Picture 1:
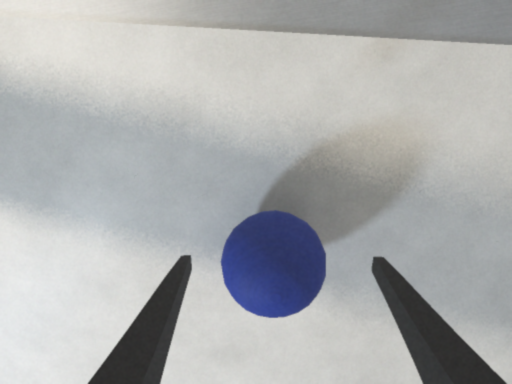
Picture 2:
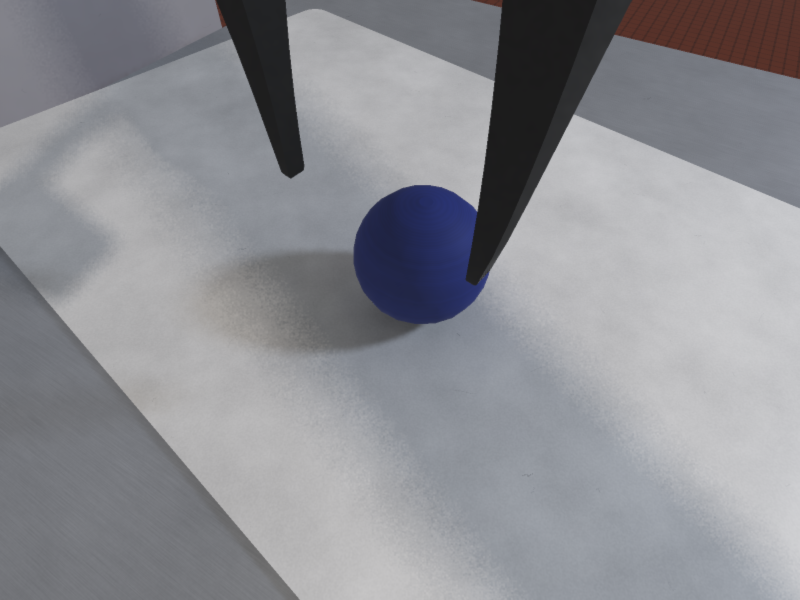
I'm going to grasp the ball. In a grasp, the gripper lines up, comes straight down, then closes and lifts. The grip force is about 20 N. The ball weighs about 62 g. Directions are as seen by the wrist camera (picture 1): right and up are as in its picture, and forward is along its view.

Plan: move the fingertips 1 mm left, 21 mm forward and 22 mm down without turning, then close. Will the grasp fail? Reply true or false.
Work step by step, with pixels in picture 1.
Open fingertips: (197, 296) and (354, 298)
Their height above the table: 56 mm
Way in: clear.
The fingers overlap it by 2 mm from their tips.
They meet a corner or a slope.
That's too steep for friction to hold.
Answer: true
